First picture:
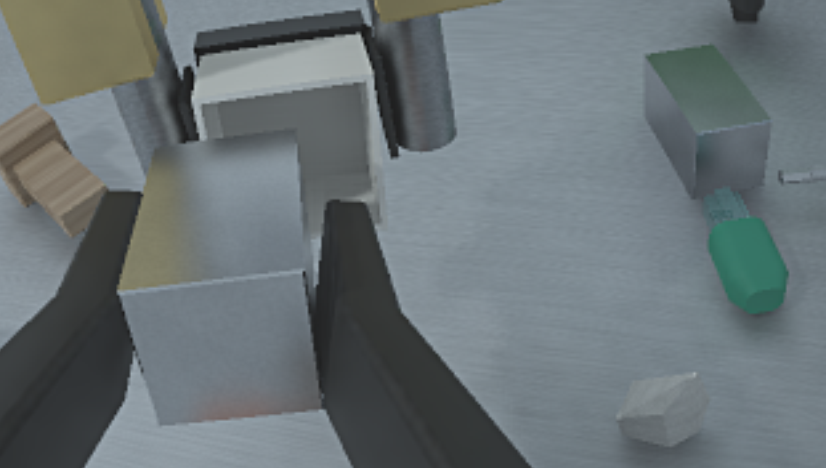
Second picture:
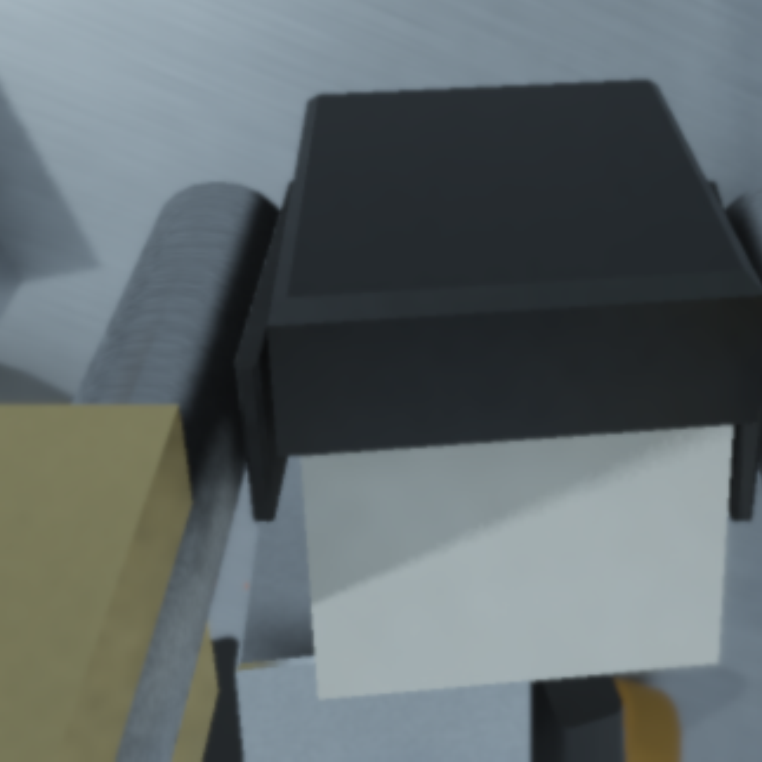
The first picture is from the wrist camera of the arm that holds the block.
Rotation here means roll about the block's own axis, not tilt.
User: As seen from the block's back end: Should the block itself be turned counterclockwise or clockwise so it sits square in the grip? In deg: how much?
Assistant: clockwise, 11°
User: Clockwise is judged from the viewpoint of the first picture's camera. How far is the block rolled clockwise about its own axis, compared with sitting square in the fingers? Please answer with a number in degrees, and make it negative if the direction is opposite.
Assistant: -11
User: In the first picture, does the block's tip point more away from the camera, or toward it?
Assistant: away
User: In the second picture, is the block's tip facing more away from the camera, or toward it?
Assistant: toward
